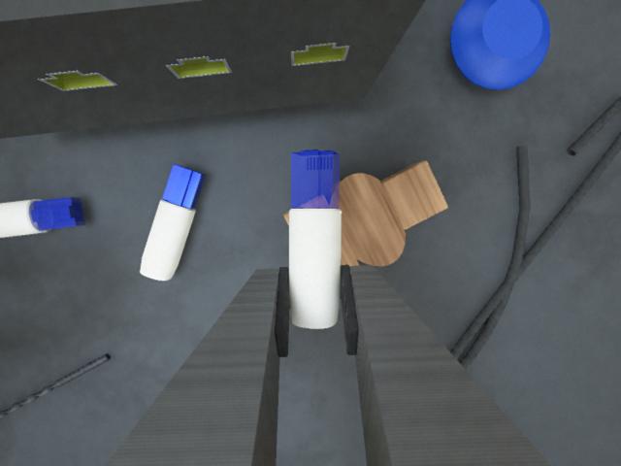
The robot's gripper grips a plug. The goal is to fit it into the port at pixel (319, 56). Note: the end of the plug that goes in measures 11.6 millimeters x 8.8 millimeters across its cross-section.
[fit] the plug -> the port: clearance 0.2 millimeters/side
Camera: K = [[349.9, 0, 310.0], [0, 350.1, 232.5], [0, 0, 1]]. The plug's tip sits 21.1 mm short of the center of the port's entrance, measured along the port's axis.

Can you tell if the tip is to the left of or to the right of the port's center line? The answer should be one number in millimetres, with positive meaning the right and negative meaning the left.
-4

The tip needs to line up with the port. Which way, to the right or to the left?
Right

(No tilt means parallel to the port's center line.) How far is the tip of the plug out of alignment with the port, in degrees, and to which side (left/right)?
6.9 degrees, right

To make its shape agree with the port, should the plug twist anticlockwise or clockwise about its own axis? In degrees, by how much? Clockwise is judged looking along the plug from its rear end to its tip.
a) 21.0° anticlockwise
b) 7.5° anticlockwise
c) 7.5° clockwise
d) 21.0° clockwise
d

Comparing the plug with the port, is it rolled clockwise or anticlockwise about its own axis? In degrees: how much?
21.0° anticlockwise

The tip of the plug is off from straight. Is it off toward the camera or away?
away

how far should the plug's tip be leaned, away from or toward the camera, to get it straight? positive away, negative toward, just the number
-2.5°

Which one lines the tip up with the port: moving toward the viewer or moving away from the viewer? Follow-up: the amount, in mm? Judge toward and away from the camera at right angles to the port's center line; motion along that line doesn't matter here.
10 mm toward

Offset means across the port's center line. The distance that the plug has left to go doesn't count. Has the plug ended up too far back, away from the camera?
Yes

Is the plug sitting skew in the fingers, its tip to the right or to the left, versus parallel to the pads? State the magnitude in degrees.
2.4° right

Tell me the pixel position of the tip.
[315, 153]

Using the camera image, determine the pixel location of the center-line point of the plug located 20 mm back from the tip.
[315, 227]

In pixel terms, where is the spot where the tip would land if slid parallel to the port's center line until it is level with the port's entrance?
[306, 72]

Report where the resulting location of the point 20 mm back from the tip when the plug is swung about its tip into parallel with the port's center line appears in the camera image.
[324, 226]
